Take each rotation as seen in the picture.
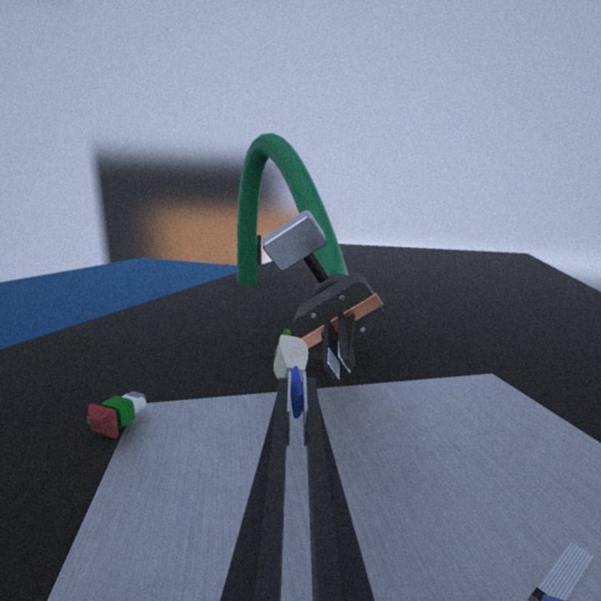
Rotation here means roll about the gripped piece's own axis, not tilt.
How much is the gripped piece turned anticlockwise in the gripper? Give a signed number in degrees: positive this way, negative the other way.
-12
